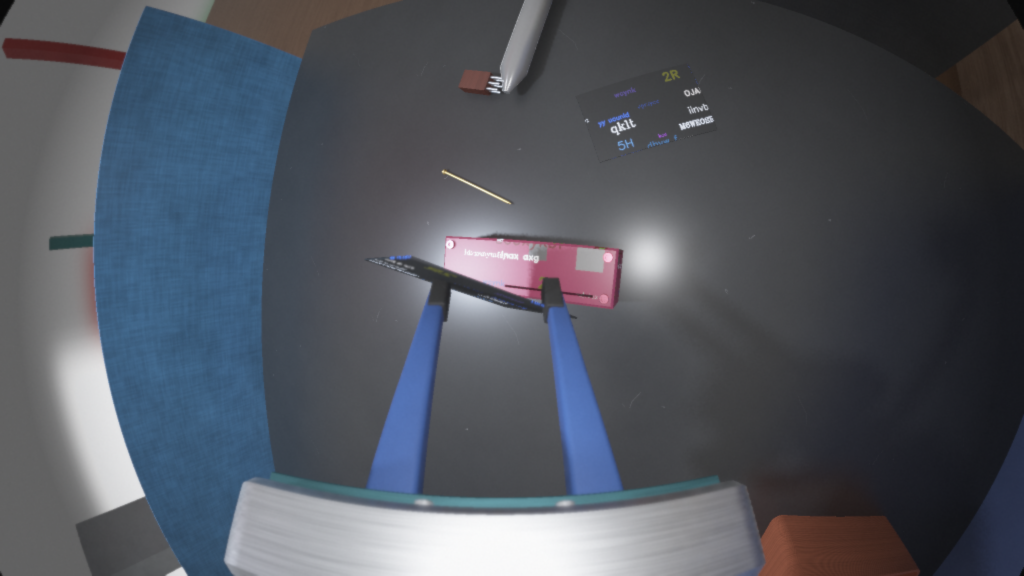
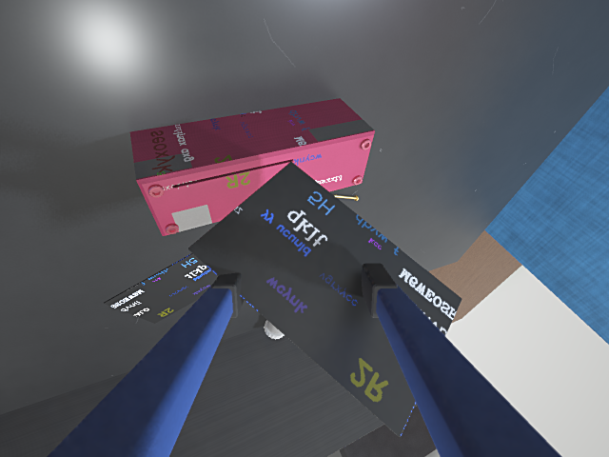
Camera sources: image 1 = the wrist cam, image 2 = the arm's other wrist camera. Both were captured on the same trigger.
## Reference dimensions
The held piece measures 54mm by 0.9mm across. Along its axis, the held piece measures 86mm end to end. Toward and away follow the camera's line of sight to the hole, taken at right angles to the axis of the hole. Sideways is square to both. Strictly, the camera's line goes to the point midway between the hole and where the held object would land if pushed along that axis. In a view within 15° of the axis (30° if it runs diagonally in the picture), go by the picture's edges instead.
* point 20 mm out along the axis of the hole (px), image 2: (250, 201)
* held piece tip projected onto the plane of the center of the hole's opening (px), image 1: (551, 305)
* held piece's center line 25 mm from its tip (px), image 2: (297, 243)
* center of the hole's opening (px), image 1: (547, 290)
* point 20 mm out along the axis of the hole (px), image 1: (537, 294)
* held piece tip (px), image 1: (537, 311)
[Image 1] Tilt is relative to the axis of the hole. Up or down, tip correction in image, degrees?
Up 29°
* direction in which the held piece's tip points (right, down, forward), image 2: [-0.76, -0.64, 0.11]
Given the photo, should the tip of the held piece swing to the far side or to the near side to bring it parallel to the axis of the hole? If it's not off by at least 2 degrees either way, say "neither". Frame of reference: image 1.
far side
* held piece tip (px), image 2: (245, 200)
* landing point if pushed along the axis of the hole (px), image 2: (226, 159)
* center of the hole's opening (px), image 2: (236, 172)
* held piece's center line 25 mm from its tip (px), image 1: (501, 299)
